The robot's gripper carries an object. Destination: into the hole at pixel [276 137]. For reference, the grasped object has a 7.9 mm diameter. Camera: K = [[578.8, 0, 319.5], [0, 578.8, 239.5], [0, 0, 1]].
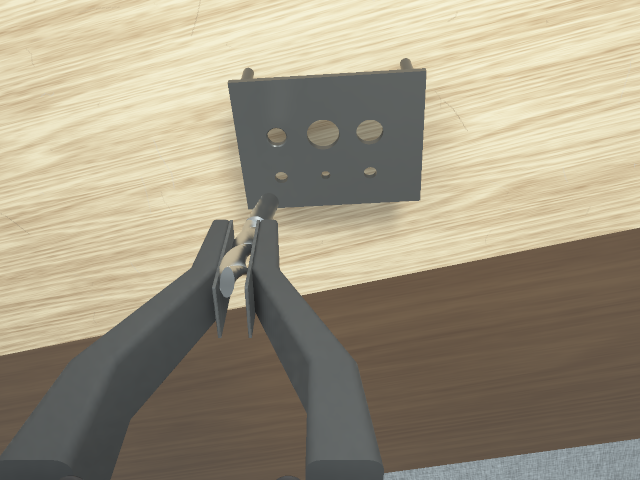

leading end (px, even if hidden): (269, 202)
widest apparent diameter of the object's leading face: 16 px
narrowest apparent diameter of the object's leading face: 15 px
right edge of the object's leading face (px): (277, 203)
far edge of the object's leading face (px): (268, 209)
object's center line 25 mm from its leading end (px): (262, 215)
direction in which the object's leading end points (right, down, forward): [0.02, -0.26, 0.97]
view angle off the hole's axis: 27.1°
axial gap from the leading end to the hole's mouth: 31.8 mm
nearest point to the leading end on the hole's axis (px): (271, 174)
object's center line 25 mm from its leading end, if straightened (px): (264, 239)
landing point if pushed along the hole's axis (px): (274, 163)

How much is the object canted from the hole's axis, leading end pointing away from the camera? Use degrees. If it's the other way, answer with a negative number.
21.3

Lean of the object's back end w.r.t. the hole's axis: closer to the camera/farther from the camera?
closer

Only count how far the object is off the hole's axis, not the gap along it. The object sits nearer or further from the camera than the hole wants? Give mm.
Further, 12.9 mm.

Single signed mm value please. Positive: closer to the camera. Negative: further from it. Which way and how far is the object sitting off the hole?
-12.9

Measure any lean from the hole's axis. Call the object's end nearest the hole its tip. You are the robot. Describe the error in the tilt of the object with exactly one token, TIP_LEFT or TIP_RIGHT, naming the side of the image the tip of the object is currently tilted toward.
TIP_RIGHT

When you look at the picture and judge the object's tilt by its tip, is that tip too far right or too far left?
The tip is too far right.
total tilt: 21.8°
